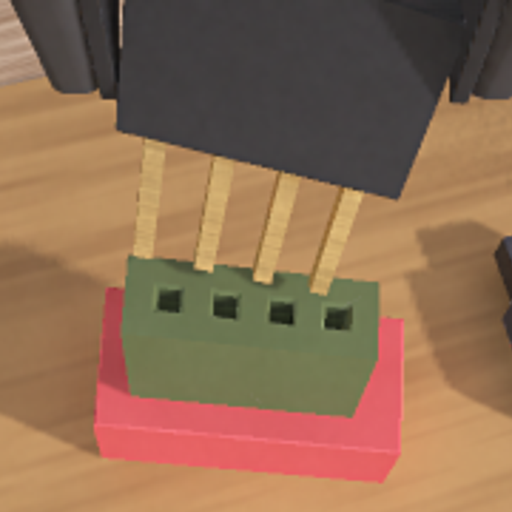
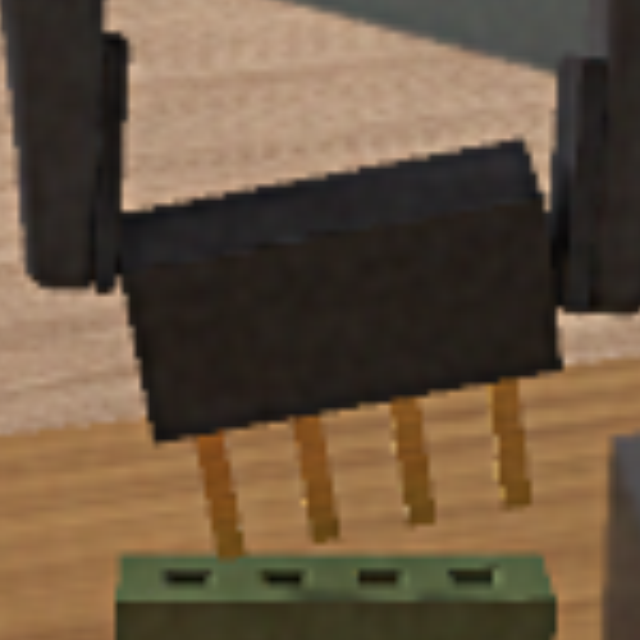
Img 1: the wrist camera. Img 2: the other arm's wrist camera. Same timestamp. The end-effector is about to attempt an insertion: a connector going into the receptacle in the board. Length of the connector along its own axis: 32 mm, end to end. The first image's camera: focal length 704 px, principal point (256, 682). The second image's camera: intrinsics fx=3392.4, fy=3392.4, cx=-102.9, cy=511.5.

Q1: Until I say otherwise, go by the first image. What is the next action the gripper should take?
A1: Swing the connector's rear end 8° left and 19° closer to the camera, pivoting on its leading end. Roll it 4° clockwise, as seen from its rear end. Move the connector 3.4 mm right and 1.2 mm closer to the camera. Then slide it straight in.
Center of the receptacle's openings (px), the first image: (253, 307)
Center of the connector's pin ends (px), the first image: (232, 270)
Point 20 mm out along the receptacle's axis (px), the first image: (268, 189)
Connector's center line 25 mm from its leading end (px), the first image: (285, 41)
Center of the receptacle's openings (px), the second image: (331, 576)
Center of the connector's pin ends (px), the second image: (372, 525)
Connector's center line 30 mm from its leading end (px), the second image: (325, 224)
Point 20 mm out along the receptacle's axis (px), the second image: (333, 348)
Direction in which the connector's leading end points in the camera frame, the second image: [0.20, 0.79, 0.58]
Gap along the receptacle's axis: 5.0 mm
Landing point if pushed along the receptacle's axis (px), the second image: (372, 581)
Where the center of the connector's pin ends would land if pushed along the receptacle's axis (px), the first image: (230, 295)
